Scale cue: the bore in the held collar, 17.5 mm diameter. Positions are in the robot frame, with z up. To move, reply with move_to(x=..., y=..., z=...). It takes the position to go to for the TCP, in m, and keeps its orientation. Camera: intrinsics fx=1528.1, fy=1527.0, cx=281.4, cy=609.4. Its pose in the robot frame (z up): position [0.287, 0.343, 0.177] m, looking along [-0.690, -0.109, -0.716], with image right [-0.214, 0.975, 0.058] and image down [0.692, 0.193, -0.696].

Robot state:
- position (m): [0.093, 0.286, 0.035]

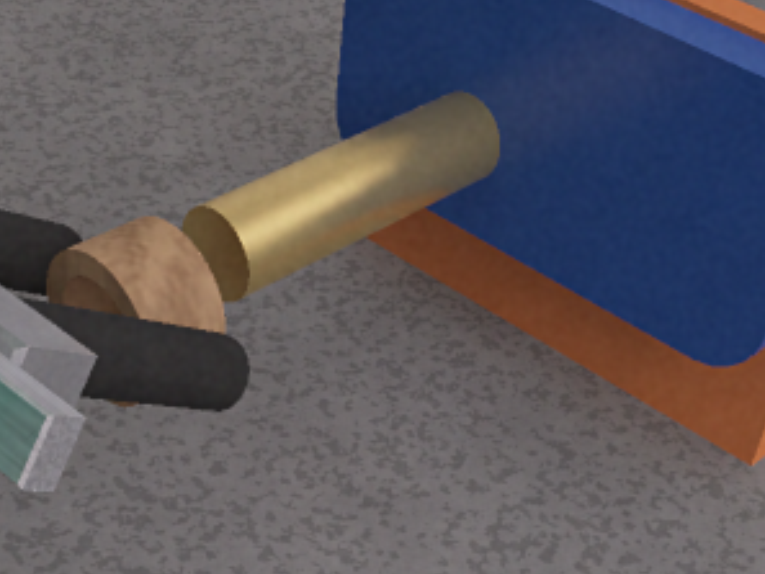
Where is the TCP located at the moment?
[0.093, 0.286, 0.035]

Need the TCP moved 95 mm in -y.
move_to(x=0.093, y=0.191, z=0.035)

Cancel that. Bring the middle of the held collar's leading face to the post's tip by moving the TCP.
move_to(x=0.085, y=0.291, z=0.038)
